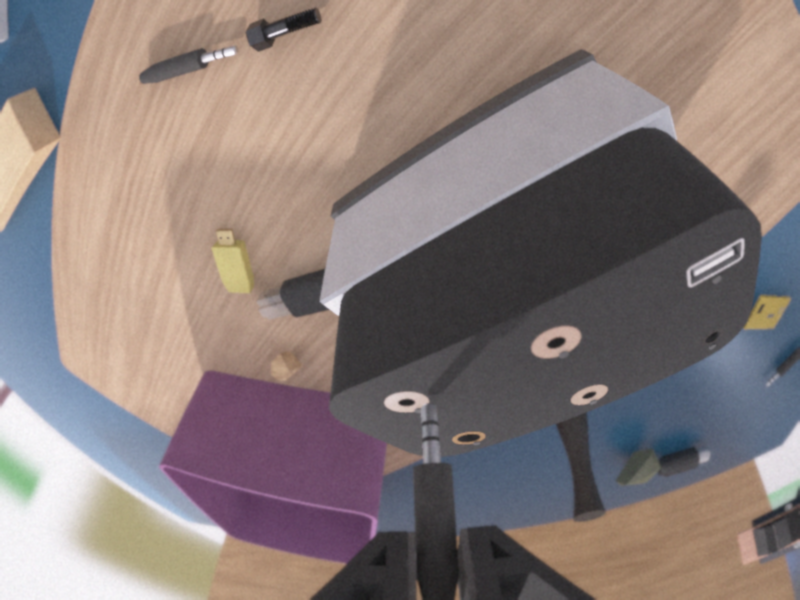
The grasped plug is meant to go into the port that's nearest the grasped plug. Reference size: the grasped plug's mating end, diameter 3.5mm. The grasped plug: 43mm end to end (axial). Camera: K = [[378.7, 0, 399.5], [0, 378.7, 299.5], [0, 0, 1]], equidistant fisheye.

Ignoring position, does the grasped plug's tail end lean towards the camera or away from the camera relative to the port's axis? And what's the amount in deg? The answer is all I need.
3° away
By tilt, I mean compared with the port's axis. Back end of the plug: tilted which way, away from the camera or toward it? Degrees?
Away from the camera, 3°
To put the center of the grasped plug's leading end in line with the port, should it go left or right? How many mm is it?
4.8 mm left
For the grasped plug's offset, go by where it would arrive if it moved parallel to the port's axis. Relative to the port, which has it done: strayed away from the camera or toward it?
toward
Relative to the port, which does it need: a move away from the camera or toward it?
away
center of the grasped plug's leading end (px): [428, 405]
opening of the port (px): [406, 402]
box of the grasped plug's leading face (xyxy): [423, 402, 434, 407]
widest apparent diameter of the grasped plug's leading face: 11 px
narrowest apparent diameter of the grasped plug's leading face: 4 px
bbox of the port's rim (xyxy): [397, 398, 415, 406]
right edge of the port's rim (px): [415, 402]
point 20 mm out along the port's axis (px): [409, 489]
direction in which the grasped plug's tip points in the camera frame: [-0.02, -0.77, 0.64]
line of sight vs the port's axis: 63°
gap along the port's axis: 1.7 mm
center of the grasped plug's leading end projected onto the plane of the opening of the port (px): [428, 398]
